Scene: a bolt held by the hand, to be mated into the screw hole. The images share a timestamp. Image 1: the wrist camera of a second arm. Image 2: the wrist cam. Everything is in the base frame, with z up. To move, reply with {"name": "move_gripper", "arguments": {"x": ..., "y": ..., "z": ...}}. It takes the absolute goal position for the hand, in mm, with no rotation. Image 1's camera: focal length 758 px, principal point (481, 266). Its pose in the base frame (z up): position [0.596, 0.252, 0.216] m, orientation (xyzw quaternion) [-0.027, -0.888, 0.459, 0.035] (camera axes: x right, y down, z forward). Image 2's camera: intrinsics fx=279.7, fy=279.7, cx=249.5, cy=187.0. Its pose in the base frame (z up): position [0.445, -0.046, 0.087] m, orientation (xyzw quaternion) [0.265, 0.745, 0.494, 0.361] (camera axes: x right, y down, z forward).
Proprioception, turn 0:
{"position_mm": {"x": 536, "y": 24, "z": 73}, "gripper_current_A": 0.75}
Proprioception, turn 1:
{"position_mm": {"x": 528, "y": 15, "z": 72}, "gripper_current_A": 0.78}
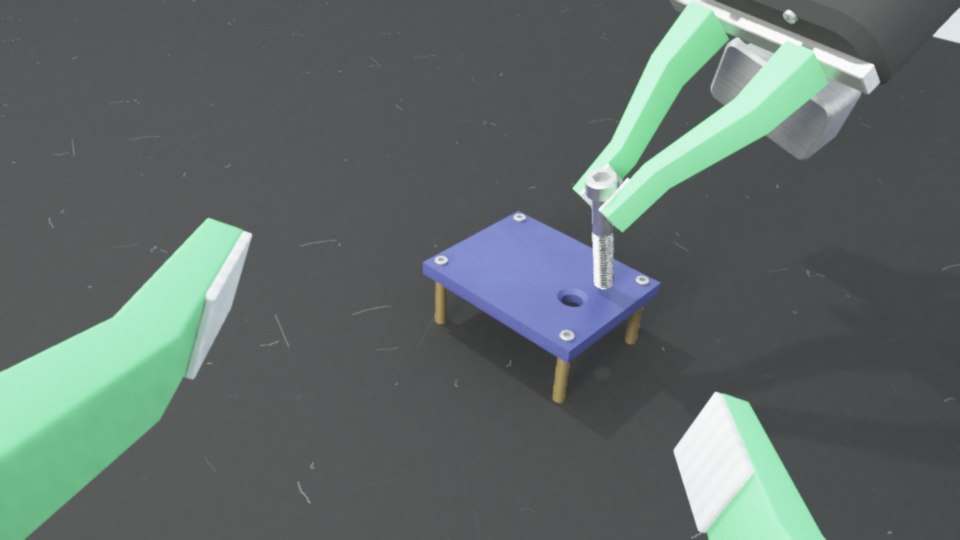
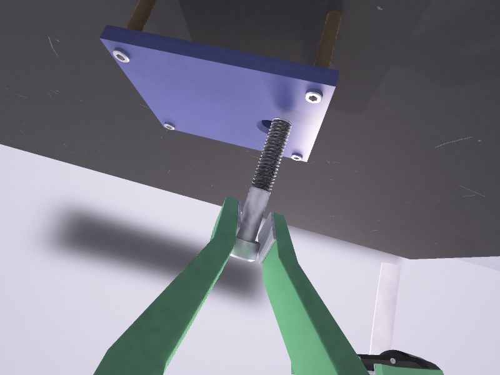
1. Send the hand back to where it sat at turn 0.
{"name": "move_gripper", "arguments": {"x": 536, "y": 24, "z": 73}}
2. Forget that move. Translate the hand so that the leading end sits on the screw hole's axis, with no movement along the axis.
{"name": "move_gripper", "arguments": {"x": 541, "y": 20, "z": 72}}
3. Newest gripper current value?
0.78 A
